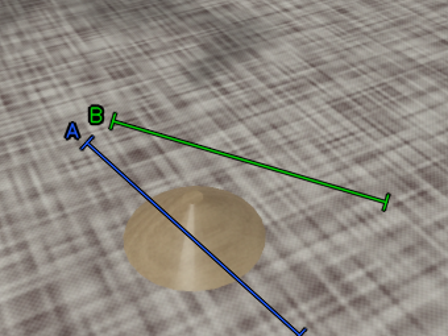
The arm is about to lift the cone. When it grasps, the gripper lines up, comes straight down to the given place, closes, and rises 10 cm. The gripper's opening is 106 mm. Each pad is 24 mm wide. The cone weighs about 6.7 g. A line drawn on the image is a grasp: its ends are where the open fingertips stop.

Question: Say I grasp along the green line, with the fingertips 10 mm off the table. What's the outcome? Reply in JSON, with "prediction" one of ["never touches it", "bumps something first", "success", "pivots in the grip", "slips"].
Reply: {"prediction": "never touches it"}
